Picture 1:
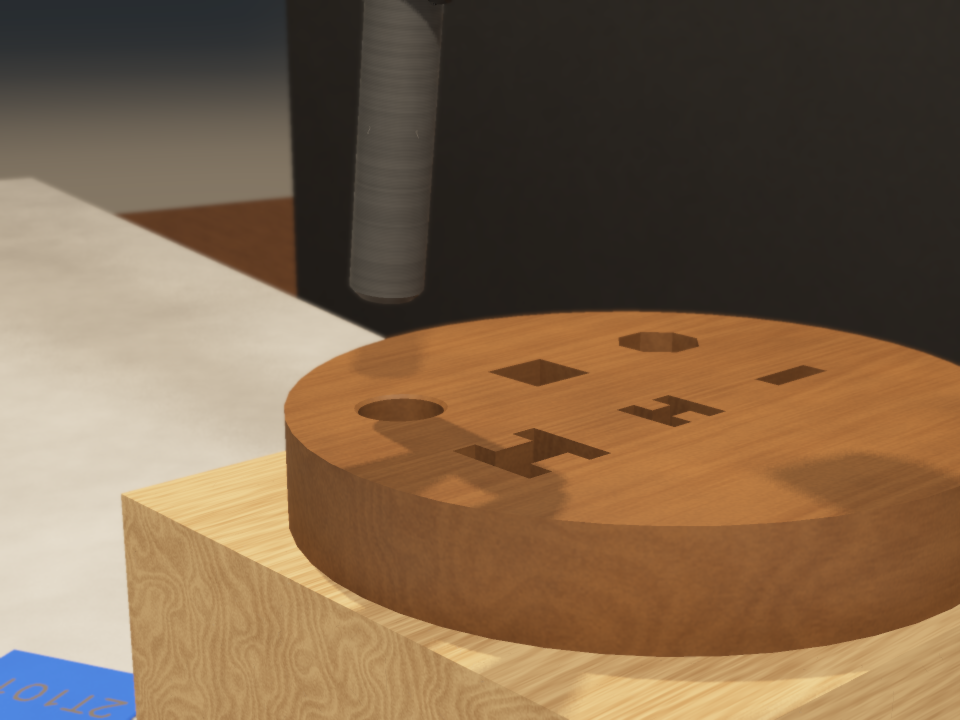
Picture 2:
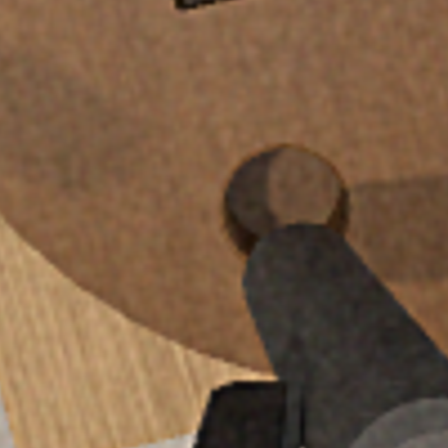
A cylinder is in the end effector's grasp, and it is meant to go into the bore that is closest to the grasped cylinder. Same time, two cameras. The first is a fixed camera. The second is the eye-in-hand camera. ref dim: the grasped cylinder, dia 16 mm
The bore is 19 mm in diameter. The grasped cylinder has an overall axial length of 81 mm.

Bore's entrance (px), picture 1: [400, 407]
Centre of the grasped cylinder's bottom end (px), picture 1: [386, 295]
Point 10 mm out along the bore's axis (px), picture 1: [400, 363]
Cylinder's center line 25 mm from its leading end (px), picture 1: [393, 181]
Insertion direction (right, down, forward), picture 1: [0.01, 0.96, 0.26]
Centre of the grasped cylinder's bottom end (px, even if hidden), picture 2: [300, 277]
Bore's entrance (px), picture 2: [283, 210]
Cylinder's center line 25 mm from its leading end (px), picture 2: [328, 324]
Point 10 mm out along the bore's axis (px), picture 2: [284, 224]
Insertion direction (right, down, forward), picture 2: [-0.09, -0.10, 0.99]
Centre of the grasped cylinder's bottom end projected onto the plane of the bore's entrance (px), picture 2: [296, 234]
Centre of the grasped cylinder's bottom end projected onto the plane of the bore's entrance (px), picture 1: [388, 412]
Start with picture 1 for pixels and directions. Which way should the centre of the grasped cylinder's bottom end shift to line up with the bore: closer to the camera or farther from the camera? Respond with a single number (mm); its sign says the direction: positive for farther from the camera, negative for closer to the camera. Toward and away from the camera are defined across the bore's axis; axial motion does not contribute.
3.4
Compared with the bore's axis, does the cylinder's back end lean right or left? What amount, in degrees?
5 degrees right
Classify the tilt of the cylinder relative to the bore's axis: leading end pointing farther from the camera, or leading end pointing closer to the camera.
Farther
